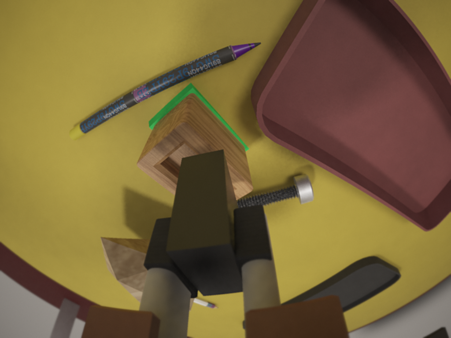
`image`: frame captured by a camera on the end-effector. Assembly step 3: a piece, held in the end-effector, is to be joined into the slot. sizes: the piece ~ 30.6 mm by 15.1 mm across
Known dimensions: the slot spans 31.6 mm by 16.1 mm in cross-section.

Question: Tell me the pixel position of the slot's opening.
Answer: (196, 178)
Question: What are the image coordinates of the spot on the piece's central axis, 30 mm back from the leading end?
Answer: (213, 252)
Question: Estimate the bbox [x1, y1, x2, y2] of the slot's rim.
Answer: [159, 145, 231, 203]
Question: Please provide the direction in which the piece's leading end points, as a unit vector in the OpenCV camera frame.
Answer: [-0.05, -0.60, 0.80]
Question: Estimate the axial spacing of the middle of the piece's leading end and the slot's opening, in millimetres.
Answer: 13.4 mm
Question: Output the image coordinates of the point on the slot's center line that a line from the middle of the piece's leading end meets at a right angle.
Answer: (194, 199)
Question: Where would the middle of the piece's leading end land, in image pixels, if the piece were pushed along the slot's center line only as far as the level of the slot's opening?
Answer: (212, 164)
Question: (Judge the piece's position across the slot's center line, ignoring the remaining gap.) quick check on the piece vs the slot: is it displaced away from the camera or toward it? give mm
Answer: toward the camera, 7.9 mm
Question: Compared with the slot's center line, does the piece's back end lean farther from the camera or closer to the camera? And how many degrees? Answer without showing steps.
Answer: closer, 1°
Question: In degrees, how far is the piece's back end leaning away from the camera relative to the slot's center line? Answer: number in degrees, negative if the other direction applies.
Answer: -1
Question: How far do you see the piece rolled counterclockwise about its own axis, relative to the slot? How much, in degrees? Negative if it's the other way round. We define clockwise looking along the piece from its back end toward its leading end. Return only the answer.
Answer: -27
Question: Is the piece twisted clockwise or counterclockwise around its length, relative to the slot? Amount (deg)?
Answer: clockwise, 27°
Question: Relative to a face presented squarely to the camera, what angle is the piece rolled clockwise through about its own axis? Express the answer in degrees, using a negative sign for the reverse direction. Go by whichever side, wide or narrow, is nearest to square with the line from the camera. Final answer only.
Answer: -14
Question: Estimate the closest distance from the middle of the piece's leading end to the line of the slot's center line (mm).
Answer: 10.6 mm
